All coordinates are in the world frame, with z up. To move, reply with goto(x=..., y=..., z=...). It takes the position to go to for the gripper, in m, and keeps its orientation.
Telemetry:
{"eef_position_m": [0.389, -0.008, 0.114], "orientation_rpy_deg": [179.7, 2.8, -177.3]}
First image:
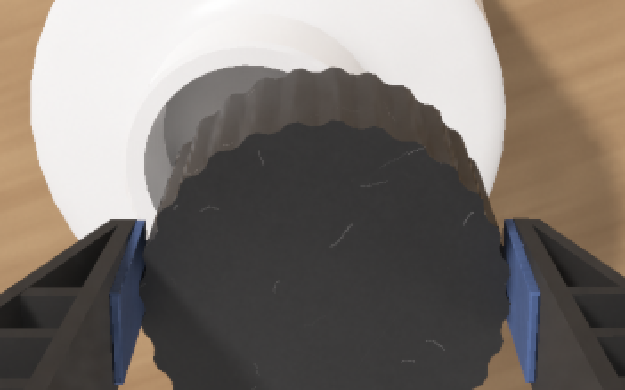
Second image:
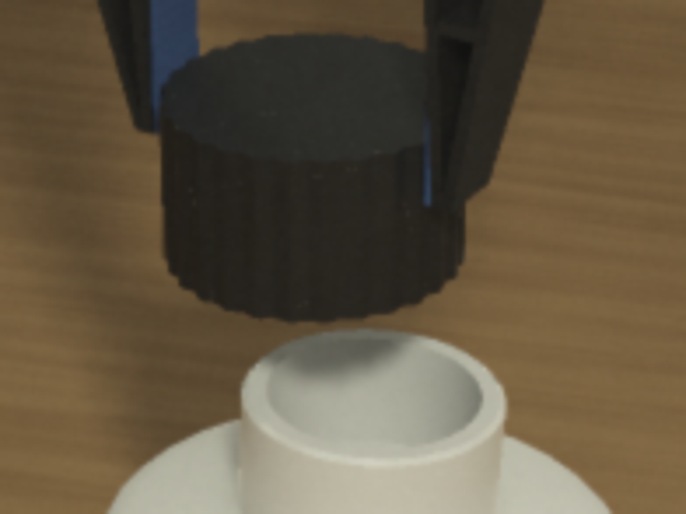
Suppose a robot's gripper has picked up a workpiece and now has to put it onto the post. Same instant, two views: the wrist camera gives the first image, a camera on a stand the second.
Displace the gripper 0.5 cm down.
goto(x=0.389, y=-0.008, z=0.109)
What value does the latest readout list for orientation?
[179.7, 2.8, -177.3]
